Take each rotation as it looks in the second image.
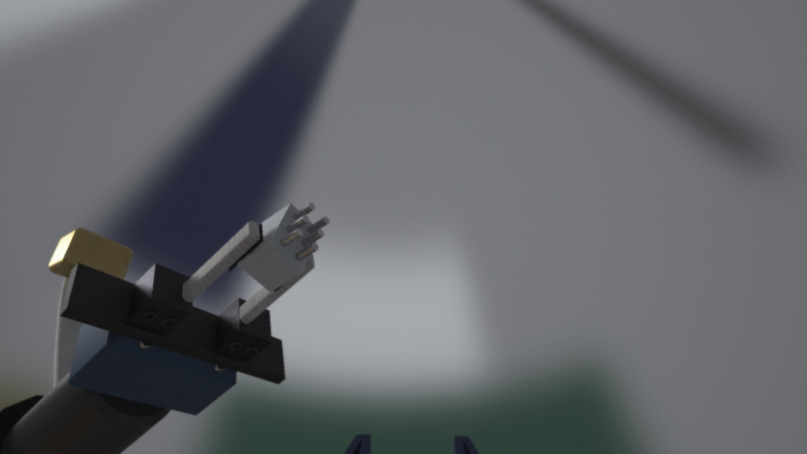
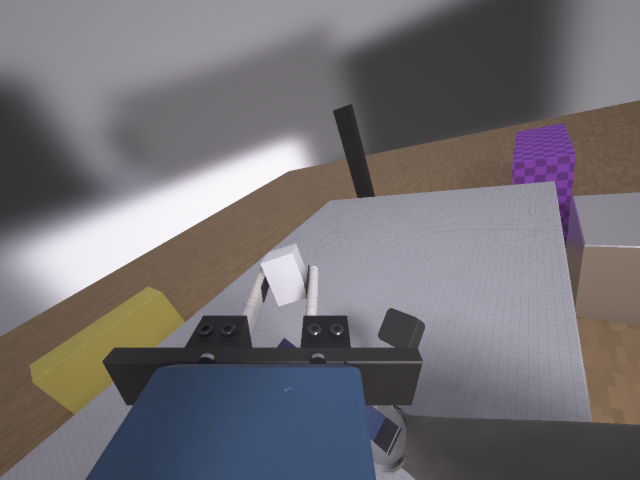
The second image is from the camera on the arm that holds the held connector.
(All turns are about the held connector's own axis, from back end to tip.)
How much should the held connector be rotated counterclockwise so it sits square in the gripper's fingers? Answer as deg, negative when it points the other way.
-19

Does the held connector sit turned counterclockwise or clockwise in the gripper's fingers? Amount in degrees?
19° counterclockwise
